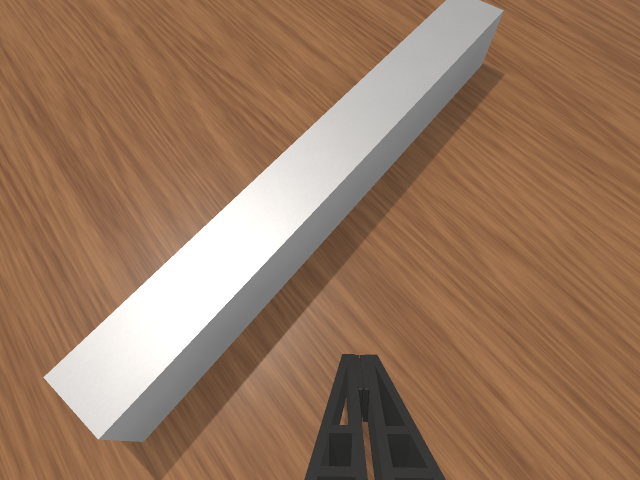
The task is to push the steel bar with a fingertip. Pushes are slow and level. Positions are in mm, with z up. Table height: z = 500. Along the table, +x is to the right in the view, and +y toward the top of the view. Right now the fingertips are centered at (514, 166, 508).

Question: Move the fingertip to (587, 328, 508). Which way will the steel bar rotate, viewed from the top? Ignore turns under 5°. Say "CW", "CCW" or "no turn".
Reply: no turn
